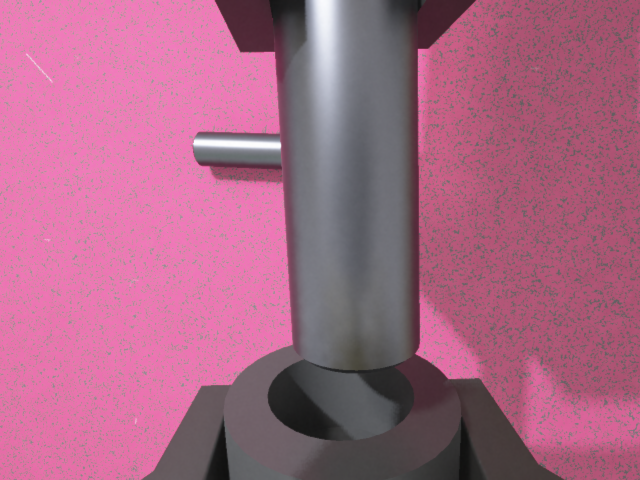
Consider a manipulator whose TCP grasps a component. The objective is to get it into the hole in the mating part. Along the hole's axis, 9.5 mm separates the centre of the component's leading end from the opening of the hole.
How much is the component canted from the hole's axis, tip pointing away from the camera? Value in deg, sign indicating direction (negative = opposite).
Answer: -2
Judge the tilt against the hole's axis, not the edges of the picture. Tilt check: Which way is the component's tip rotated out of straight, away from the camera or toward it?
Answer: The tip is rotated 2° toward the camera.
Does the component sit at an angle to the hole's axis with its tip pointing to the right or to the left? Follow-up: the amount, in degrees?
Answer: Right, 1 deg
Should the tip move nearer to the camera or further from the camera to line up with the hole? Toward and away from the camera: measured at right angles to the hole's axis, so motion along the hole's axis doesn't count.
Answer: Further
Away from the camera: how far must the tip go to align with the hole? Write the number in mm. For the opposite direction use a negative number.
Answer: 4.1
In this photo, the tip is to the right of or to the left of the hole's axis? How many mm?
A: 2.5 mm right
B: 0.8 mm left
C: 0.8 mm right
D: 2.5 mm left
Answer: A
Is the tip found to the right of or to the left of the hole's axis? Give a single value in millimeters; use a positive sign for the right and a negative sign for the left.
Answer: 2.5
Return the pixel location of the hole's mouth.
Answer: (340, 388)
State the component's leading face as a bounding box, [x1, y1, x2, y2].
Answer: [299, 324, 412, 373]
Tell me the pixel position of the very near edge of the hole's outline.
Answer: (339, 440)
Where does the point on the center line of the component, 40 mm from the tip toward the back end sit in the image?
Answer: (345, 48)
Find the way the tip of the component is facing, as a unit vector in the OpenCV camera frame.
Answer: [0.05, 0.99, 0.14]
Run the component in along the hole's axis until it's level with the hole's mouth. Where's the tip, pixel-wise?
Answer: (356, 404)
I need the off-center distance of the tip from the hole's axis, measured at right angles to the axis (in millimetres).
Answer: 4.7 mm
